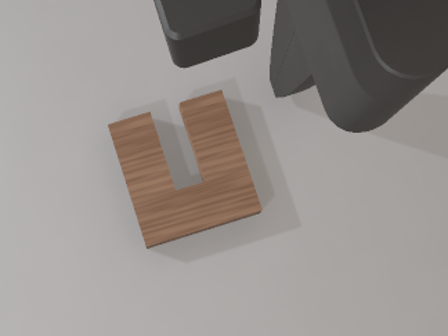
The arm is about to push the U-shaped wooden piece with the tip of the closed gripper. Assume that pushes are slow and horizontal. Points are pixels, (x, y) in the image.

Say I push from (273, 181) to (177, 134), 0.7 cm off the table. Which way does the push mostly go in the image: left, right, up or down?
left

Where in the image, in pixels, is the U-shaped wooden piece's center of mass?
(185, 173)

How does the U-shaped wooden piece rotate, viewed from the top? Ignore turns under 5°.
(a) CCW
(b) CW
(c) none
a
